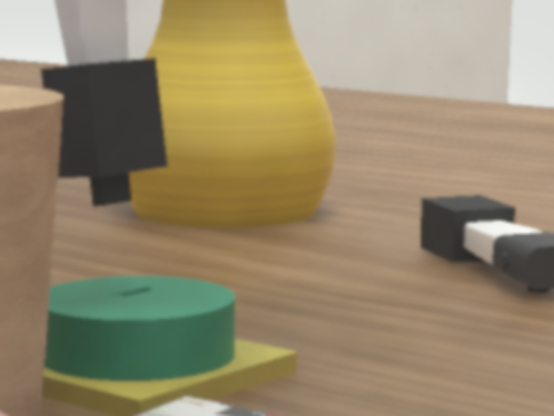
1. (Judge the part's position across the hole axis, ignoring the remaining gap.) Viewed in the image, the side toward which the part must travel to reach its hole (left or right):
Right
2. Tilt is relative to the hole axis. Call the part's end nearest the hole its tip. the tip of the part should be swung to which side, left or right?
left
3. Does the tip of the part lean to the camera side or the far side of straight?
It leans to the camera side, by 5.5°.
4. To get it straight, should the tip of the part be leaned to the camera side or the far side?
Lean it 5.5° to the far side.
